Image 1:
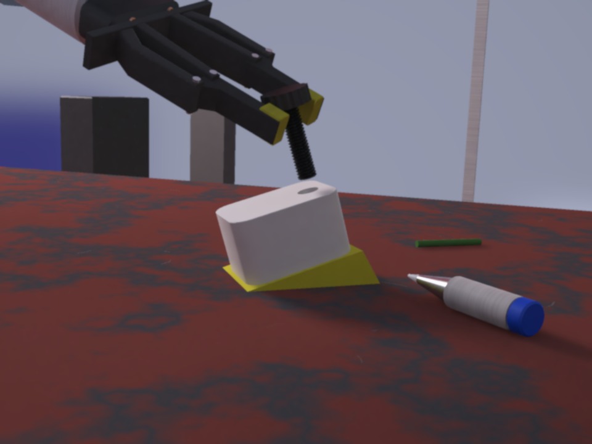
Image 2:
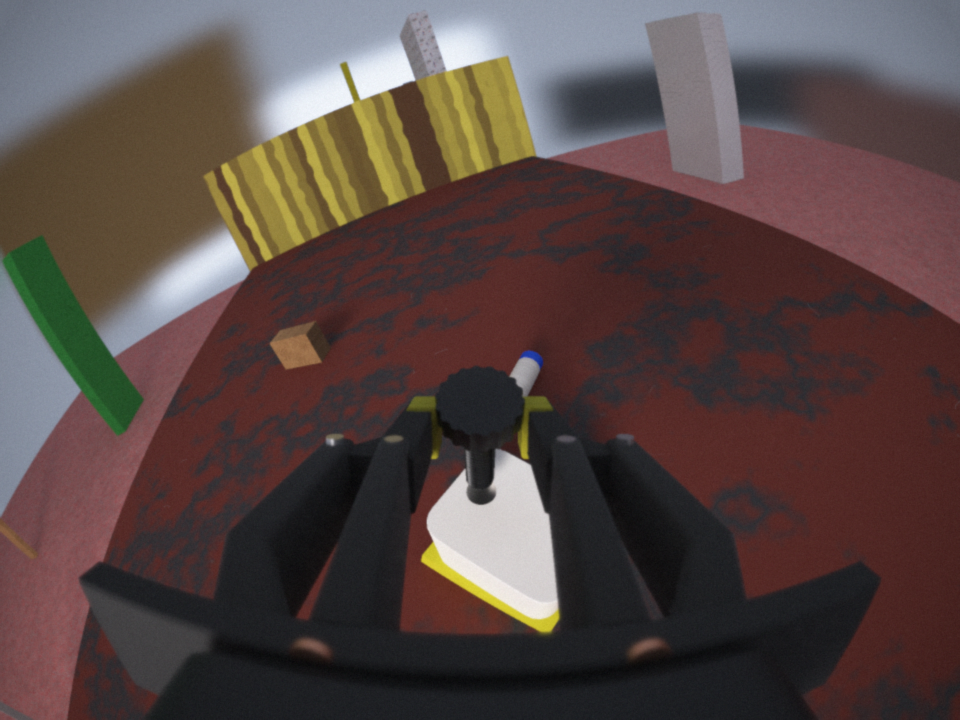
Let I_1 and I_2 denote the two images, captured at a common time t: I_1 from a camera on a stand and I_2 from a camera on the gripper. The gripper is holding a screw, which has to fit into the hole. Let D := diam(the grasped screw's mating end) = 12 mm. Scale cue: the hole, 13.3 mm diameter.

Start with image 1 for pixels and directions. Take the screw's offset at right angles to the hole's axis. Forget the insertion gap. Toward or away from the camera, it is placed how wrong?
Too much toward the camera

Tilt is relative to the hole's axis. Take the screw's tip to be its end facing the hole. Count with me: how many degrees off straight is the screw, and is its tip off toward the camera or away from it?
3 degrees, away from the camera.

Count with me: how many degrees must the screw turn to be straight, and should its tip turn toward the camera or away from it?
3 degrees, toward the camera.

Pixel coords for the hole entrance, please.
(308, 190)

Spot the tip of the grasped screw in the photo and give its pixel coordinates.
(307, 176)

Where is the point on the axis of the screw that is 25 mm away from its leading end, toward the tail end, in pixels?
(296, 137)

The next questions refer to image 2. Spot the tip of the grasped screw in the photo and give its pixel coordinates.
(479, 478)

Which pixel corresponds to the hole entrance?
(481, 491)

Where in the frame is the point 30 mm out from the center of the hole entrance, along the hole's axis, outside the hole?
(477, 456)

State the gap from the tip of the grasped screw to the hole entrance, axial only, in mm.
8.5

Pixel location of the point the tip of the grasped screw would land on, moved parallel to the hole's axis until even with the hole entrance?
(481, 487)

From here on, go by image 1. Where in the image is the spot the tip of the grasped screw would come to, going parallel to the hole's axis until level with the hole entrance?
(310, 190)
